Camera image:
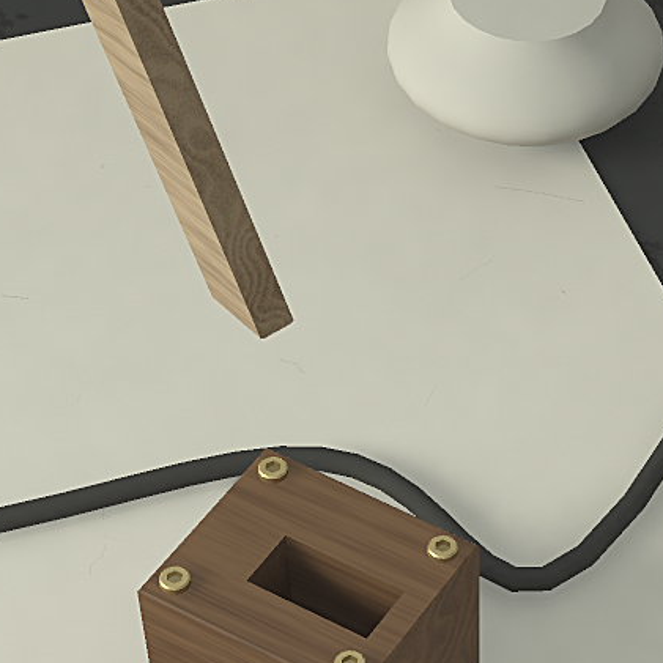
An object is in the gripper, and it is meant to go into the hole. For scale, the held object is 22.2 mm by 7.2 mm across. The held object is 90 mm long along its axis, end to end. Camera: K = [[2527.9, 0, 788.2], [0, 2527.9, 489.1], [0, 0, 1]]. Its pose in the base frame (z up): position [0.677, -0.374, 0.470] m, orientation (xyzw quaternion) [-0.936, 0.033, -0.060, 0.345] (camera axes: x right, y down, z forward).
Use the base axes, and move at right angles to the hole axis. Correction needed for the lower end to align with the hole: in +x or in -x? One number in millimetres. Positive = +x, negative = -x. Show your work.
Move right ≈ 9.2 mm, along [1.00, 0.09, 0.00]
Move away from the camera ≈ -18.3 mm, along [-0.09, 1.00, 0.00]
x: 9.2 × 1.0 + -18.3 × -0.09 = 10.8 mm
Answer: 10.8
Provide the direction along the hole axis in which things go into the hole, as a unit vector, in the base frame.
[0.00, 0.00, -1.00]
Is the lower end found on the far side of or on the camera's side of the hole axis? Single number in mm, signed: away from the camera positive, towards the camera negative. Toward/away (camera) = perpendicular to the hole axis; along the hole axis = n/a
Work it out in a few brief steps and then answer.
Lower end at [254, 312], hole at [325, 586]
Gap along the axis ≈ 63.0 mm
Pushed straight in, it lands at [274, 522]
Its miss has a component of 67.9 px away from the camera
Scale that way ≈ 3.72 px/mm
Offset = 67.9 / 3.72 = 18.3 mm
Answer: 18.3
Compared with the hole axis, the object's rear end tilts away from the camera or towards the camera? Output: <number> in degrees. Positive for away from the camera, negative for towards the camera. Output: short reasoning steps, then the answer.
If it were straight, the object would be seen about 45° from end-on
It's seen about 60° from end-on
Its rear end leans 60 - 45 = 15° away from the camera, so its lower end points towards the camera
Answer: 15
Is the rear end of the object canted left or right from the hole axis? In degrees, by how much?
Left, 15 degrees
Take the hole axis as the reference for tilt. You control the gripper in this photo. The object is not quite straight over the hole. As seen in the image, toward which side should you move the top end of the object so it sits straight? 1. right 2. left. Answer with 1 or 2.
1
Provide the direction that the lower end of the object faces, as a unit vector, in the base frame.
[0.28, -0.21, -0.94]
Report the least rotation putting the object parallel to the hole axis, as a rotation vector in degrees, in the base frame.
[12, 16, 0]
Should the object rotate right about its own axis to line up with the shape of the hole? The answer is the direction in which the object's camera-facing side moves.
Yes
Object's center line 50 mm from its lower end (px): [157, 87]
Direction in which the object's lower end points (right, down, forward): [0.22, 0.76, 0.61]
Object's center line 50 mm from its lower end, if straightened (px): [234, 112]
